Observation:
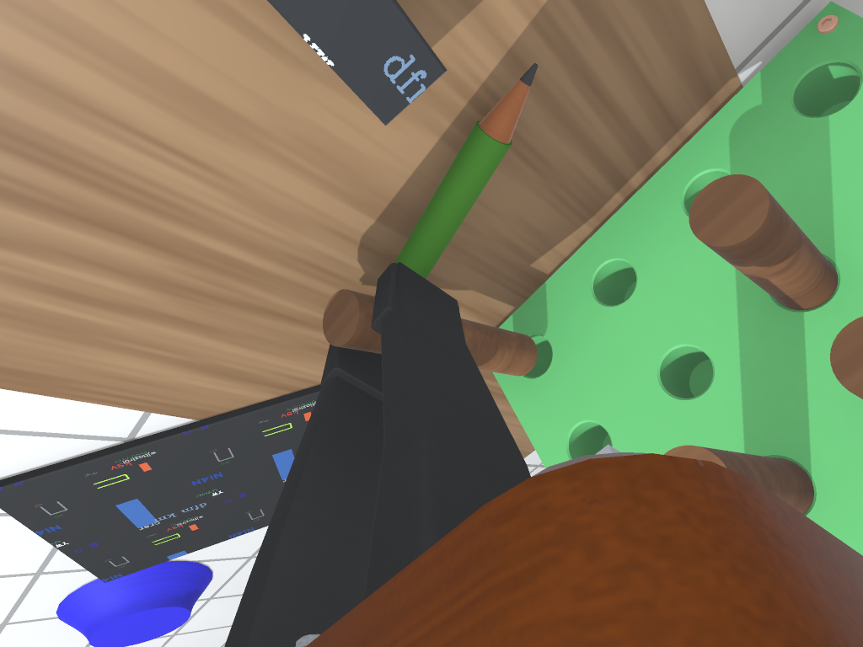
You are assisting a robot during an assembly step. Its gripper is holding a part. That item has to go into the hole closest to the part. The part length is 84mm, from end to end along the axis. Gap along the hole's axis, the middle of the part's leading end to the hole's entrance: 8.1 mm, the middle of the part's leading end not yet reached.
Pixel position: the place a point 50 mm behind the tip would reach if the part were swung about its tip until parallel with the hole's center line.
(424, 328)
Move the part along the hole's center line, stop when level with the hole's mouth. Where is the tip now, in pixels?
(532, 358)
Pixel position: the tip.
(519, 355)
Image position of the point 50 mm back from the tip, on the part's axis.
(426, 335)
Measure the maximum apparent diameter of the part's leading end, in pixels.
42 px
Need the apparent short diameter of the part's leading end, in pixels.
35 px
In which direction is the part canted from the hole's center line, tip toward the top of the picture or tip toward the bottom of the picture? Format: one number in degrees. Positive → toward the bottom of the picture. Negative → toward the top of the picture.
-2
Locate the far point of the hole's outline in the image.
(516, 351)
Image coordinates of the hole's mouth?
(533, 355)
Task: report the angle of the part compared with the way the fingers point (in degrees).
60 degrees
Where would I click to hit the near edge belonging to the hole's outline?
(550, 360)
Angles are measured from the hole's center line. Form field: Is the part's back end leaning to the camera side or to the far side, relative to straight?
The back end leans 2° to the camera side.
